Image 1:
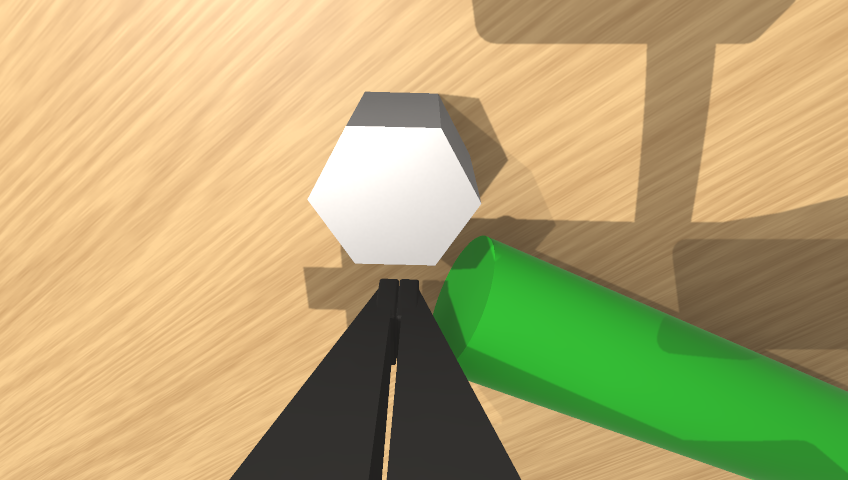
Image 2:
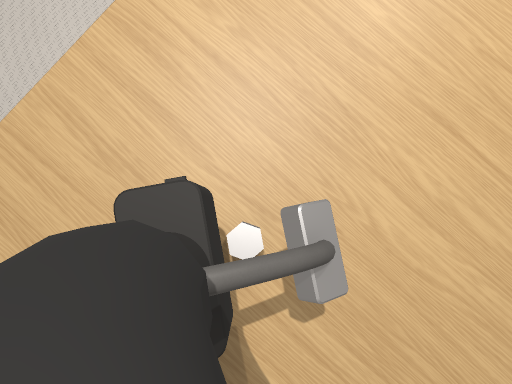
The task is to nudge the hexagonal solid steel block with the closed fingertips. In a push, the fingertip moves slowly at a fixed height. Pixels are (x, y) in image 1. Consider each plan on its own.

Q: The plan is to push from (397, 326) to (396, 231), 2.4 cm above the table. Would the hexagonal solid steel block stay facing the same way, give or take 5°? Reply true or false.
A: true

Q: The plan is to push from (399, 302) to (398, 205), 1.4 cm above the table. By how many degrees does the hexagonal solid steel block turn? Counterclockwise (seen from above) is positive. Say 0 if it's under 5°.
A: 0
